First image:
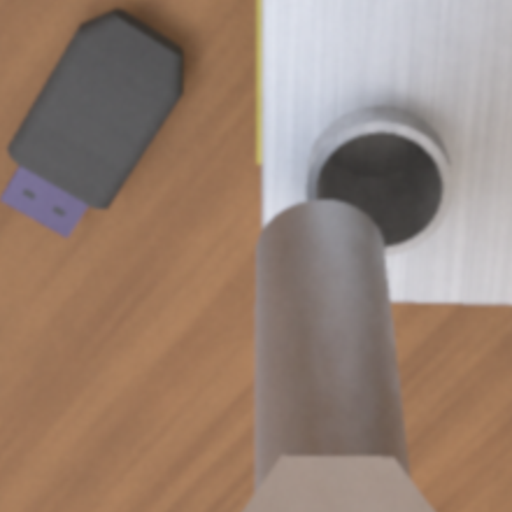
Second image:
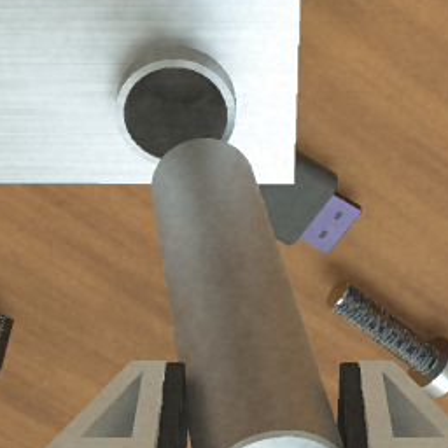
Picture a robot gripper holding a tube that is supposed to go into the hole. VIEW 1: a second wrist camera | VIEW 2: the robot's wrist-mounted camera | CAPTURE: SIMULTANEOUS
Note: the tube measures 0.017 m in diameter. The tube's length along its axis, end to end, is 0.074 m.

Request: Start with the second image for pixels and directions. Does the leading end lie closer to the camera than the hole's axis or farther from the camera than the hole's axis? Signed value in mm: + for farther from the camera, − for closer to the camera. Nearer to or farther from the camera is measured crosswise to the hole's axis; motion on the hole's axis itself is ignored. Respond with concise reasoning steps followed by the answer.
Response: The second image: leading end at (203, 185), hole at (175, 115)
The first image: leading end at (320, 254), hole at (379, 191)
Let g be the gap along the axis, d the offset away from the second image's camera, and s the offset to the right in the second image
s ≈ 5.1 mm
In the second image it looks 10.9 mm out along the axis: 0.44 g + 0.9 d - 0.03 s = 10.9
In the first image it looks 7.5 mm out along the axis: 0.44 g - 0.16 d + 0.89 s = 7.5
Solving: g = 9.5 mm, d = 7.6 mm
Answer: 7.6
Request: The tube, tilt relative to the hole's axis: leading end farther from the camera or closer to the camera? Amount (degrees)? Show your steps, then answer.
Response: Leading end at (203, 185)
50 mm back along its center line: (246, 365)
If it were straight, that would be at (197, 379)
The difference has a component of 14.0 px closer to the camera
At about 6.23 px/mm, that's 14.0 / 6.23 = 2.2 mm
Its back end leans asin(2.2 / 50) = 3° that way, so its leading end points farther from the camera
Answer: Farther, 3 deg
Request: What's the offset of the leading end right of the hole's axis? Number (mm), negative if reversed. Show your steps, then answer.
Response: Leading end at (203, 185), hole at (175, 115)
Gap along the axis ≈ 9.7 mm
Pushed straight in, it lands at (204, 157)
Its miss has a component of 30.7 px right
Scale that way ≈ 5.98 px/mm
Offset = 30.7 / 5.98 = 5.1 mm
Answer: 5.1
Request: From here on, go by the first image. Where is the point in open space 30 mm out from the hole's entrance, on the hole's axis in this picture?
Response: (387, 302)
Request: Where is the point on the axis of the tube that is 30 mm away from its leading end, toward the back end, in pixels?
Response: (328, 405)
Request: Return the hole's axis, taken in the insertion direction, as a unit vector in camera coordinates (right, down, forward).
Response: [-0.01, -0.57, 0.82]
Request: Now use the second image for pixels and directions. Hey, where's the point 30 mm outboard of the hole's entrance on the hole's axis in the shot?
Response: (168, 206)
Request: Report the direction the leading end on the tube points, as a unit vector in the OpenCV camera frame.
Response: [-0.15, -0.51, 0.85]
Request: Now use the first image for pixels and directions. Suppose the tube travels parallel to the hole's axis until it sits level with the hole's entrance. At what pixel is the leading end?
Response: (320, 220)
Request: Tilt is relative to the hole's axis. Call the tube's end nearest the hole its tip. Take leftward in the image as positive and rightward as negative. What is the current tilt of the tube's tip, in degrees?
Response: 2°
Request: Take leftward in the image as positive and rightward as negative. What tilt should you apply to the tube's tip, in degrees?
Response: -2°
